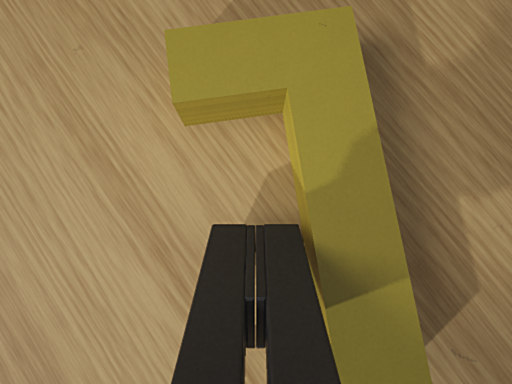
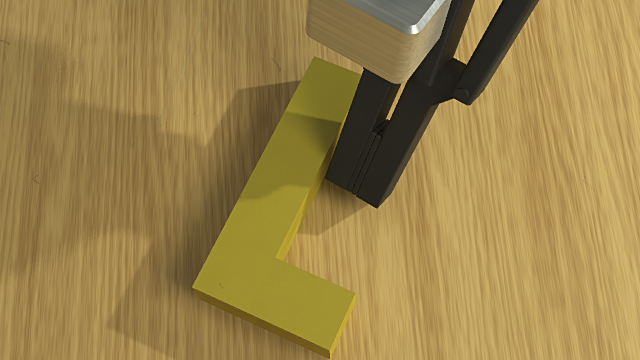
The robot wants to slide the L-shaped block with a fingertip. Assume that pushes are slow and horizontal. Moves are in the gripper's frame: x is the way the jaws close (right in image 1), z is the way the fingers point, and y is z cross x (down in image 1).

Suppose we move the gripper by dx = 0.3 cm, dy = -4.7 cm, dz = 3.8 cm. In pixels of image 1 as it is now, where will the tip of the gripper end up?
[265, 54]

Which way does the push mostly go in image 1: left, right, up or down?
up

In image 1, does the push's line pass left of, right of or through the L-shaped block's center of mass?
Left of it

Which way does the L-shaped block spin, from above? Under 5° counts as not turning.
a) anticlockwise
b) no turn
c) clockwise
c

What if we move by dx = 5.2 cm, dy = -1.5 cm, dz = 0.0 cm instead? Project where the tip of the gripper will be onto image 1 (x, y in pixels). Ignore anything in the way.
[450, 201]

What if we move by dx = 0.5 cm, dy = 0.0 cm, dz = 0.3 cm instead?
[272, 239]
